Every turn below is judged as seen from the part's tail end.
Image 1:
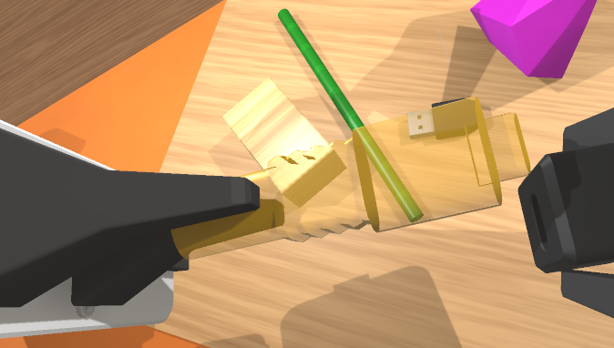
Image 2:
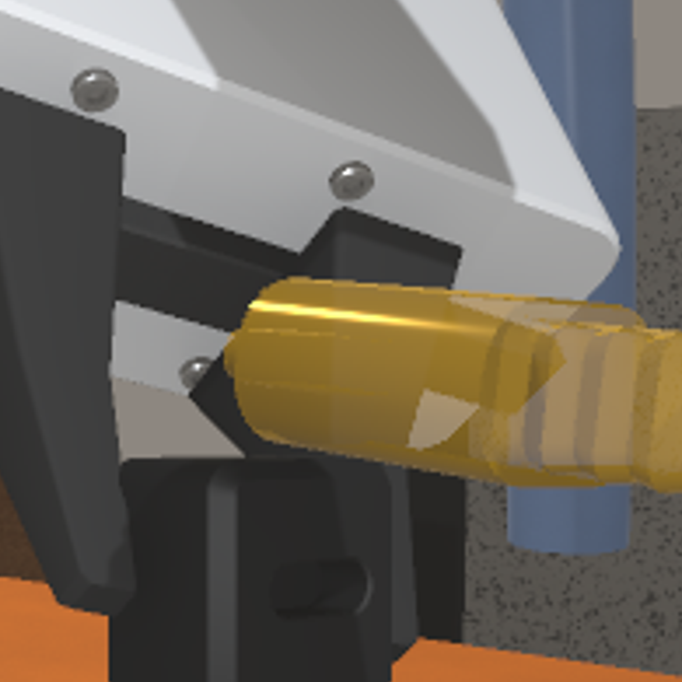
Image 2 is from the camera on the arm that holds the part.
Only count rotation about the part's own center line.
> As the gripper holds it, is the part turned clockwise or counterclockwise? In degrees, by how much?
0 degrees
